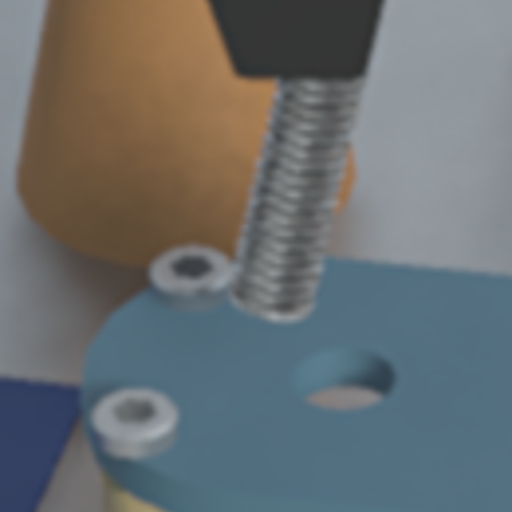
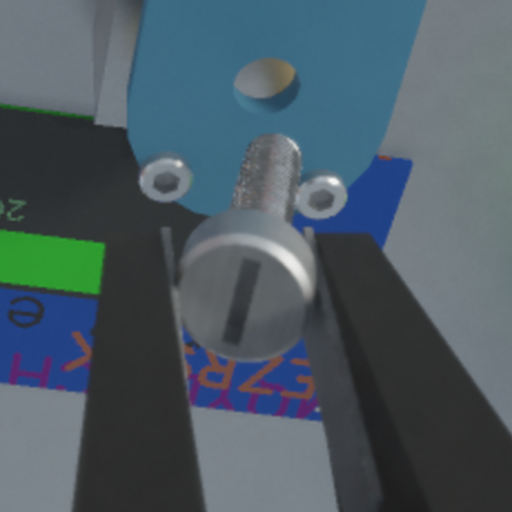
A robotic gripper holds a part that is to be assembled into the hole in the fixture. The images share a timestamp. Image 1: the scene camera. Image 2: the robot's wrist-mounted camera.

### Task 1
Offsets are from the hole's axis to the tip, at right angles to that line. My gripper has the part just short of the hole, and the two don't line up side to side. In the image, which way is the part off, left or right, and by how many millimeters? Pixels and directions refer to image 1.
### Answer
Left, 5.0 mm

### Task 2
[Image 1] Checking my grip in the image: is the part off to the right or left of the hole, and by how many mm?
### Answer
Left, 5.0 mm

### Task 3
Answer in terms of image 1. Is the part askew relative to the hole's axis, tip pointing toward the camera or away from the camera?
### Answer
toward

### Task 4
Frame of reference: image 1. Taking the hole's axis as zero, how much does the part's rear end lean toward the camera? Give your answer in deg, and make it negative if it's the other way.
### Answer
-13.0

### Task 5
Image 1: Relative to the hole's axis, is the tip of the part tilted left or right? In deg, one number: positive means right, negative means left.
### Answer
-13.9

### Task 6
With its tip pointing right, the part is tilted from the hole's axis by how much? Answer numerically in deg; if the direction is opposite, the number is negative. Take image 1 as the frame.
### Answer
-13.9

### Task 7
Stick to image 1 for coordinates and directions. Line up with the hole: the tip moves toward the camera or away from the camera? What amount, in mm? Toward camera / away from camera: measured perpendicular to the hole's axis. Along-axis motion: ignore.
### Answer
0.2 mm toward
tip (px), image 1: [268, 304]
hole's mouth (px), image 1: [344, 378]
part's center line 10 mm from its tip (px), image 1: [300, 168]
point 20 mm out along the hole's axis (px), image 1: [338, 131]
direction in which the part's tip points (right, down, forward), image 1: [-0.23, 0.88, 0.41]
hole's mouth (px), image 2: [266, 86]
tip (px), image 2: [273, 158]
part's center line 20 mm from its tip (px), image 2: [254, 241]
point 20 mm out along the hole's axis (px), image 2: [297, 201]
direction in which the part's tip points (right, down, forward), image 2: [0.24, -0.25, 0.94]
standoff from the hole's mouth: 6.1 mm
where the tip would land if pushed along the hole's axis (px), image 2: [265, 125]
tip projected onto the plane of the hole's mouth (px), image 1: [271, 378]

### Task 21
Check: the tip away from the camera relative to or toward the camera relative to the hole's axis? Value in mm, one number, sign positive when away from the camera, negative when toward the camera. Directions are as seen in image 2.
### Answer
4.8

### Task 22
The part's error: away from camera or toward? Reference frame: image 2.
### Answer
Away from the camera.
